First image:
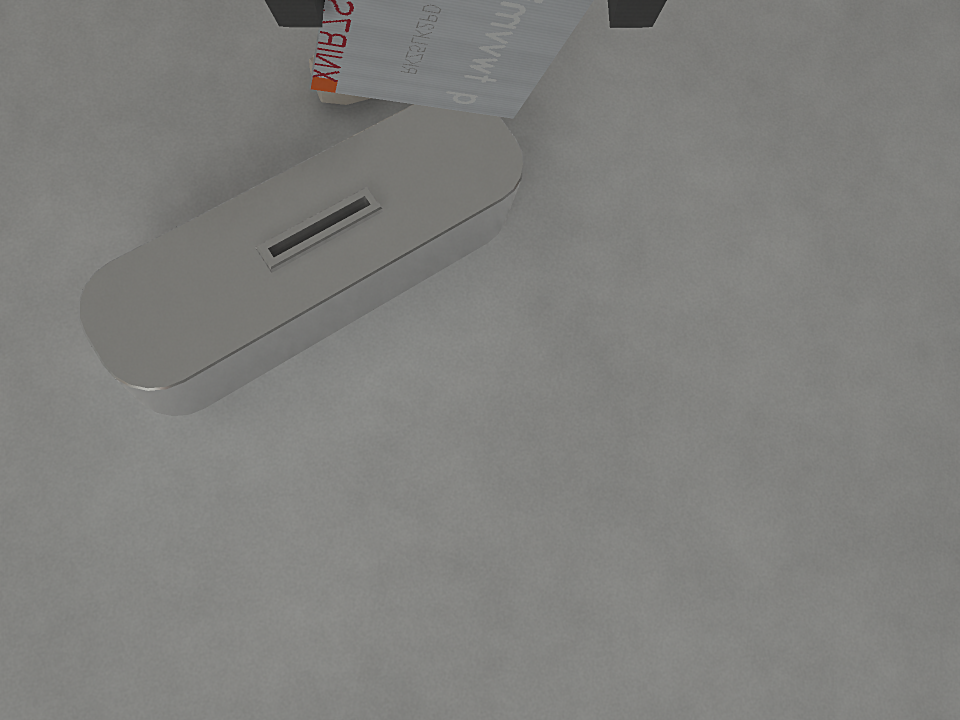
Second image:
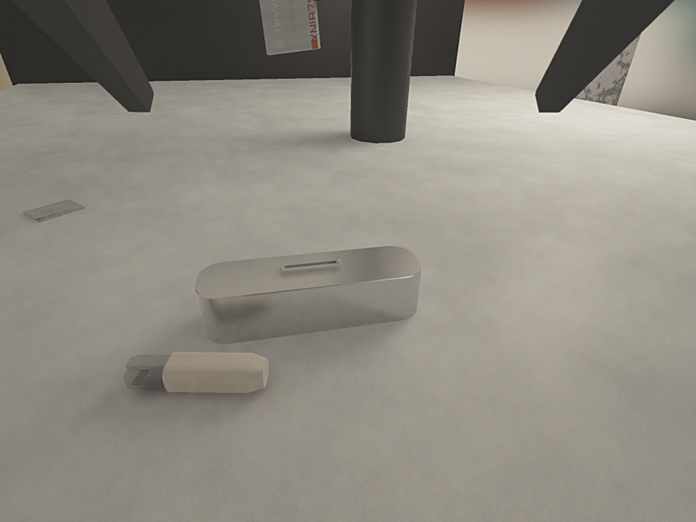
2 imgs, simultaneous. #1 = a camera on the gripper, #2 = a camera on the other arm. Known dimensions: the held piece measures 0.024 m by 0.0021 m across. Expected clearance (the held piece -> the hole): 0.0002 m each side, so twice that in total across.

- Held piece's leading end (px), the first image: [415, 96]
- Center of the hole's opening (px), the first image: [320, 226]
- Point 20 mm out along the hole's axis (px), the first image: [315, 182]
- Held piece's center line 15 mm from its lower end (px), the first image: [444, 26]
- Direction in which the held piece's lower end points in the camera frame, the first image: [-0.27, 0.18, 0.95]
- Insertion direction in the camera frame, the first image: [-0.14, 0.27, 0.95]
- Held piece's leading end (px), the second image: [293, 51]
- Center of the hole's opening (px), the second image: [311, 264]
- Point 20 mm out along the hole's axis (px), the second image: [309, 225]
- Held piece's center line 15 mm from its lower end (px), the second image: [288, 8]
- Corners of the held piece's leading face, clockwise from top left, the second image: [266, 54], [318, 48], [320, 48], [269, 55]
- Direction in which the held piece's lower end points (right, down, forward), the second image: [0.07, 0.92, 0.40]
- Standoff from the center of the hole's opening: 85.9 mm
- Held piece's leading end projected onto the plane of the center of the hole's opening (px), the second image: [302, 238]
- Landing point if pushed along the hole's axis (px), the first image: [389, 325]

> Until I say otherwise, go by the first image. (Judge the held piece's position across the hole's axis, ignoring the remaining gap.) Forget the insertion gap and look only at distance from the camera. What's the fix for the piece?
Move it away from the camera.

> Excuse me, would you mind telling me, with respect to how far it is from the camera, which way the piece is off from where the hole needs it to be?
Too near the camera

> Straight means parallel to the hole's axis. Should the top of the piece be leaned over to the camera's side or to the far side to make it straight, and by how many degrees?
To the far side, 6 degrees.

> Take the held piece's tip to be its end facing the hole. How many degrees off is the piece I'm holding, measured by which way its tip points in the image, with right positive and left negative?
-7°

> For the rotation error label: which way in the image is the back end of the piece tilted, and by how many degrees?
Right, 7°

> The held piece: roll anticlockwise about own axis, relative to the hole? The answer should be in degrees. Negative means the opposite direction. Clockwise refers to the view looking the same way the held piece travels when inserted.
-34

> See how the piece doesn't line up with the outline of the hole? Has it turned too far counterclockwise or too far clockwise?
clockwise
